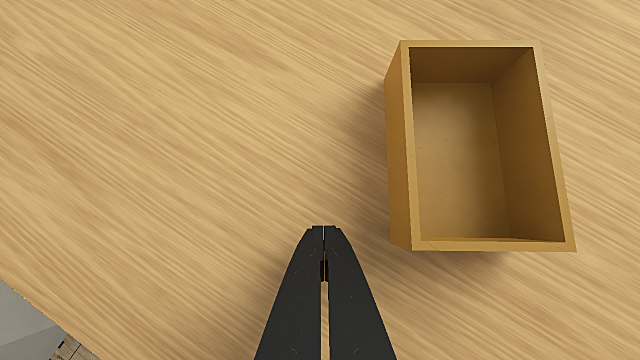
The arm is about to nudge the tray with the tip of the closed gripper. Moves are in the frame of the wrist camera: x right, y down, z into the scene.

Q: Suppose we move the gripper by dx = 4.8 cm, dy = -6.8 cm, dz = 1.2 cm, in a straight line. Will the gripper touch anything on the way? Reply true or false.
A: true
